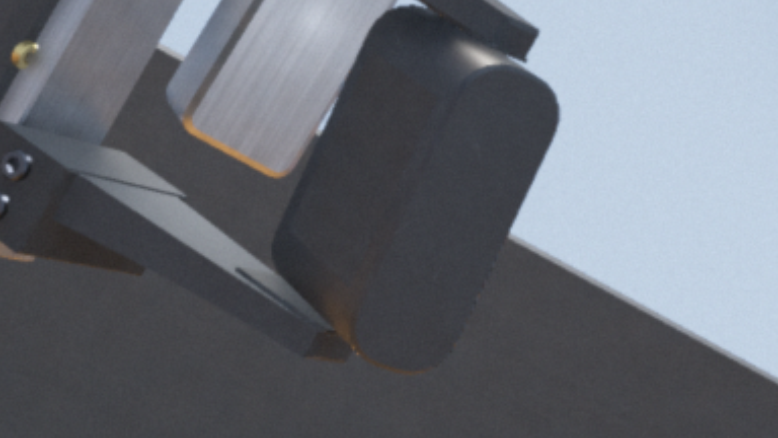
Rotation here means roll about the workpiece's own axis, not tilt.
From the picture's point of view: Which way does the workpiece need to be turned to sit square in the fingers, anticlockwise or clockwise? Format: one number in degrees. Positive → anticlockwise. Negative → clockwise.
-4.8

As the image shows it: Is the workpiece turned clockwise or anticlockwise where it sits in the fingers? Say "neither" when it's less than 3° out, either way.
Anticlockwise
